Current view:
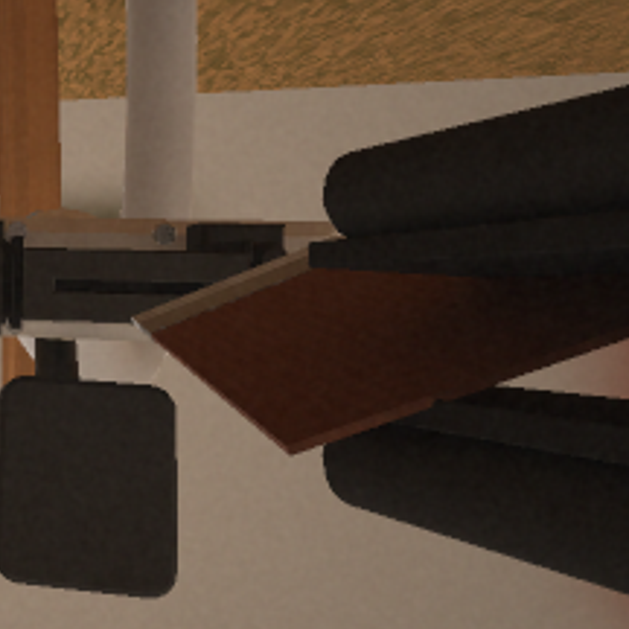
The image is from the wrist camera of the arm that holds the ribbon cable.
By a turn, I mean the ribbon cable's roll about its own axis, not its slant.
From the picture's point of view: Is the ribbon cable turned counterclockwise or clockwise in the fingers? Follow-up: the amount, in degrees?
25° counterclockwise
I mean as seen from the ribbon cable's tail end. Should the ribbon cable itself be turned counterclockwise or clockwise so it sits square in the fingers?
Clockwise
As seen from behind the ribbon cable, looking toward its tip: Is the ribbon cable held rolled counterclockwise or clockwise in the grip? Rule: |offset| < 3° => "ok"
Counterclockwise
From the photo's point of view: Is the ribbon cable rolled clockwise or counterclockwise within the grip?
Counterclockwise
